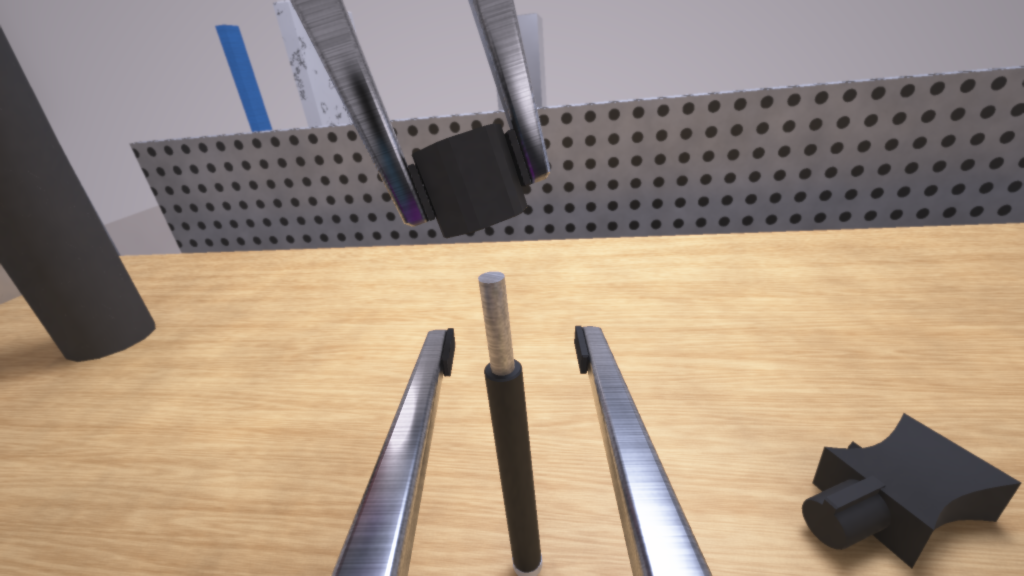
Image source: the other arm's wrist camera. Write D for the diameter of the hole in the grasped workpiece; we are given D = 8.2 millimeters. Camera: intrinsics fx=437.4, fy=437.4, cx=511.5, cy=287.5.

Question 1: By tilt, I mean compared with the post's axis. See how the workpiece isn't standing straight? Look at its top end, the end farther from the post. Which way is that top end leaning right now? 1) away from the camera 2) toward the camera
1

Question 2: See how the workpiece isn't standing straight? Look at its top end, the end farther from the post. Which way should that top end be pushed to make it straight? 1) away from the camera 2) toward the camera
2

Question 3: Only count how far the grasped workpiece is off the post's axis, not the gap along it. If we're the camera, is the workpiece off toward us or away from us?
toward us

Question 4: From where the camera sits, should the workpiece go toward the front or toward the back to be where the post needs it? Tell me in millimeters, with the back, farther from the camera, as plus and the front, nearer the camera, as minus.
+4.0 mm
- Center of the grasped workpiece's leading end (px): (486, 222)
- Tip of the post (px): (491, 277)
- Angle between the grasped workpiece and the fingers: 0°
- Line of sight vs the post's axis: 64°
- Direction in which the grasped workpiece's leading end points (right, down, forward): [0.32, 0.91, 0.26]
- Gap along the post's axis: 18.2 mm
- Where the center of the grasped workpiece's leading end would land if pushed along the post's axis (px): (494, 282)
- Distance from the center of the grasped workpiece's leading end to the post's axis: 4.1 mm
